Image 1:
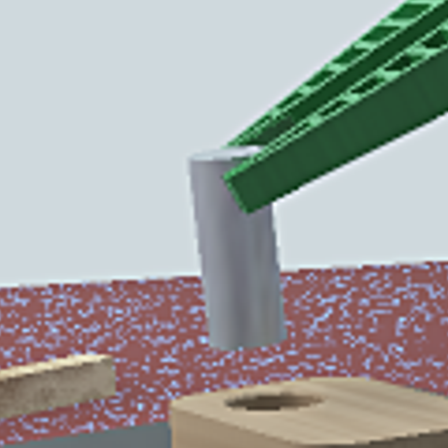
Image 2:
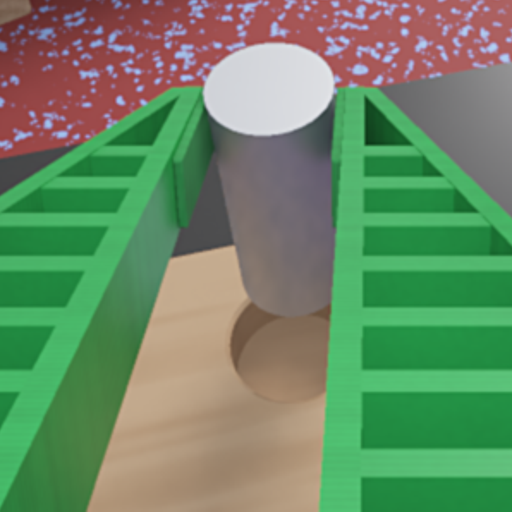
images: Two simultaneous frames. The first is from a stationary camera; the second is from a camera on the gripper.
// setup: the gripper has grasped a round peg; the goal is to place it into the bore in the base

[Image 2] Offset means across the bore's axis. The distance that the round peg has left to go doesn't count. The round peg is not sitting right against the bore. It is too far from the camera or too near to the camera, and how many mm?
Too far from the camera, by 4.6 mm.
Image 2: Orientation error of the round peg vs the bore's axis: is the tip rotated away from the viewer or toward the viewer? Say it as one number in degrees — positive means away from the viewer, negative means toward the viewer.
-4
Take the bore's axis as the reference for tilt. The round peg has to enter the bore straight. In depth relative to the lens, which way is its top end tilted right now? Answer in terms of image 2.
Away from the lens
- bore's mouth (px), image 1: (274, 400)
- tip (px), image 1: (248, 341)
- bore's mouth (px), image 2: (293, 338)
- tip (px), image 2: (294, 270)
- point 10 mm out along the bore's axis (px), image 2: (288, 307)
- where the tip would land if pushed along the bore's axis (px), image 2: (300, 311)
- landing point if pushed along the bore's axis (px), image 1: (251, 401)
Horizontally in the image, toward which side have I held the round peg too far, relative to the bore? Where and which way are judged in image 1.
The left.
